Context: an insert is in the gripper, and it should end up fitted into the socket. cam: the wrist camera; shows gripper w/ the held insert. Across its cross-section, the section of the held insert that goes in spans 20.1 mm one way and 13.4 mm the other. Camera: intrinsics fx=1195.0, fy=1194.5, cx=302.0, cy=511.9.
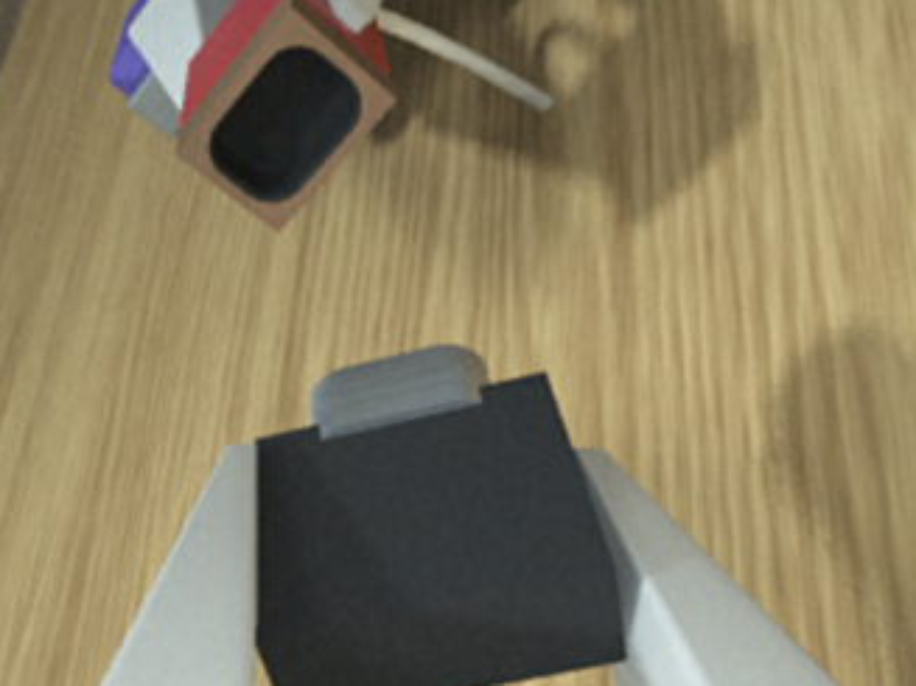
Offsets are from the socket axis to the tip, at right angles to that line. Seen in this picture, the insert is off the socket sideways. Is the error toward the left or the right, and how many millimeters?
Toward the right, 10.7 mm
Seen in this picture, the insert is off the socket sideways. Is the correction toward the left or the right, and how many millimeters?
Toward the left, 10.7 mm
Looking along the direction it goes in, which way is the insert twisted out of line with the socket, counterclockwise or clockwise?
It's twisted 35° clockwise out of line.
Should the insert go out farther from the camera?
No
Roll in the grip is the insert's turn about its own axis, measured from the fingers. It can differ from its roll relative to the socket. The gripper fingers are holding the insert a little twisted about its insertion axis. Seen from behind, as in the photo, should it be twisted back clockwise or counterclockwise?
Clockwise
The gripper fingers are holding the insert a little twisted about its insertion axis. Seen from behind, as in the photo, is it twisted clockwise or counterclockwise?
Counterclockwise
